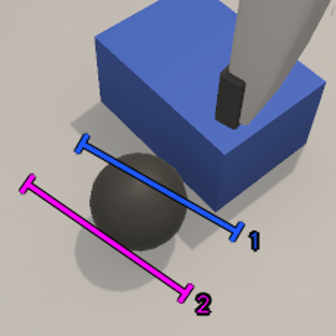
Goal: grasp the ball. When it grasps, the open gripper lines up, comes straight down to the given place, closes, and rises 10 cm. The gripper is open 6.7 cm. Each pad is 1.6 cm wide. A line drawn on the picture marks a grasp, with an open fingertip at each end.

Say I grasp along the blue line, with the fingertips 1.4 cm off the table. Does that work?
Yes.
